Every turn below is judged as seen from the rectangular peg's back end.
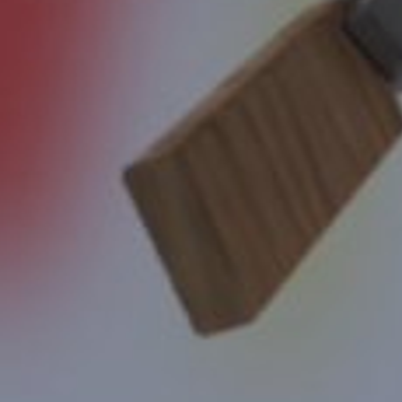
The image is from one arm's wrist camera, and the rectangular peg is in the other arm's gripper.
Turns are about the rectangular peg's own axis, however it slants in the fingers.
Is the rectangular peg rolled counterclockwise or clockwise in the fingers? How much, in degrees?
18° counterclockwise
